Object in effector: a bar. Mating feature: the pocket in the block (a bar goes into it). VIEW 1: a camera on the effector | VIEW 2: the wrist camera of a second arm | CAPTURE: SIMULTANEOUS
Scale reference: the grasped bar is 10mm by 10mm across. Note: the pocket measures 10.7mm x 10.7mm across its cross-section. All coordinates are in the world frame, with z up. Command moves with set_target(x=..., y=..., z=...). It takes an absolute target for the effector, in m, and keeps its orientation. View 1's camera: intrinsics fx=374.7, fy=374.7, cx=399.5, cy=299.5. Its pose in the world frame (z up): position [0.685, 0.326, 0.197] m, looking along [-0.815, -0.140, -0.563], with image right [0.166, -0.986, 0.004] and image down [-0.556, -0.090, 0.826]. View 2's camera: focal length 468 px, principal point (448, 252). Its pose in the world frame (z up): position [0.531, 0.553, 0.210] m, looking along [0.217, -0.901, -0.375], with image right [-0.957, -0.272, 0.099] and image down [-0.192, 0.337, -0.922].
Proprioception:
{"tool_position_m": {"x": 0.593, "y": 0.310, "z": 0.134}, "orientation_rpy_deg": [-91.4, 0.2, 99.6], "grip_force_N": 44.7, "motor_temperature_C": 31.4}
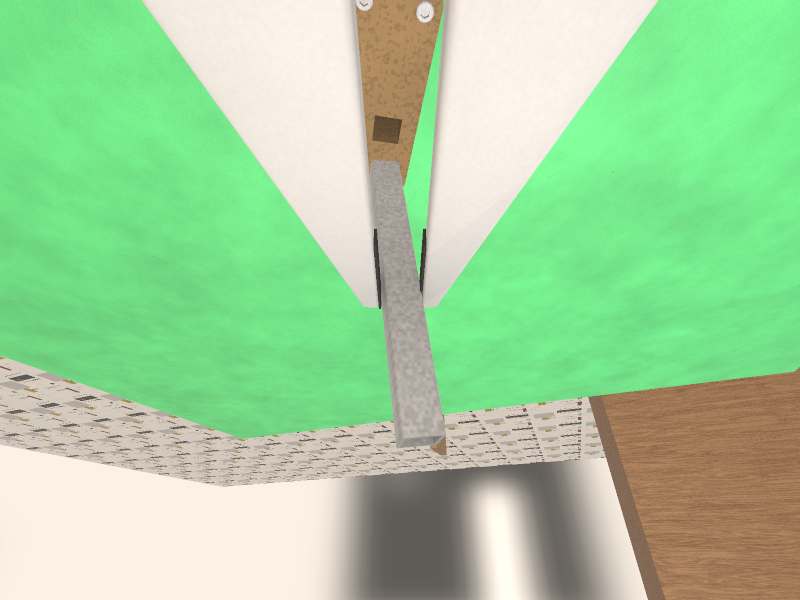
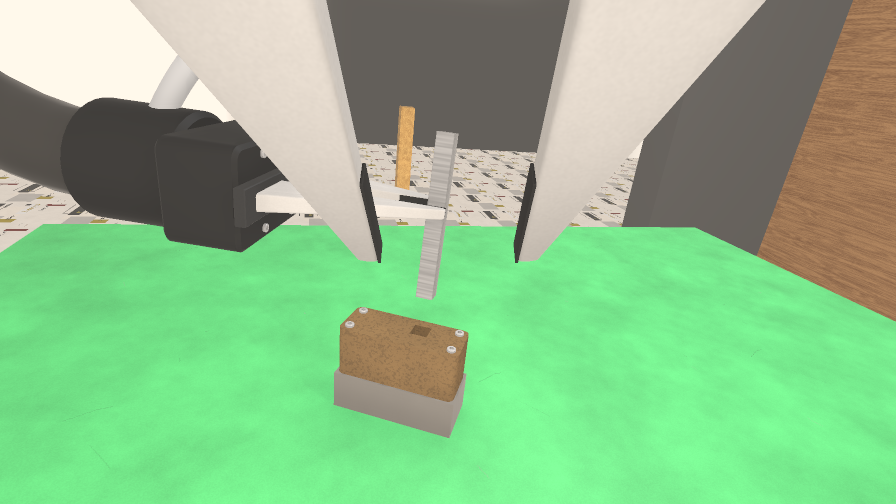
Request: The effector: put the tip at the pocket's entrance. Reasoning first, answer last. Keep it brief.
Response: Now at {"x": 0.593, "y": 0.310, "z": 0.134}
Move by {"x": 0.001, "y": -0.001, "z": -0.025}
x: 0.593 + 0.001 = 0.594
y: 0.310 - 0.001 = 0.309
z: 0.134 - 0.025 = 0.109
So: set_target(x=0.594, y=0.309, z=0.109)

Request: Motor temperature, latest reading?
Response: 31.4 C

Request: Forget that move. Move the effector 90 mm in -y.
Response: set_target(x=0.593, y=0.220, z=0.134)
